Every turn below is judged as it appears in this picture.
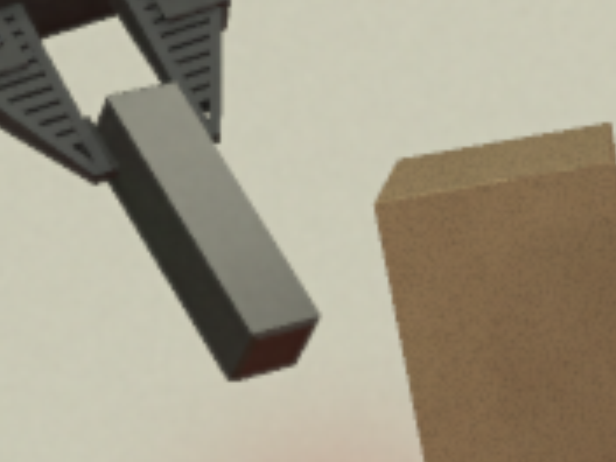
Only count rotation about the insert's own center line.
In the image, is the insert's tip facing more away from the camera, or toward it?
toward

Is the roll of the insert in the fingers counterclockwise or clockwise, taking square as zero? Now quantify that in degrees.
13° clockwise
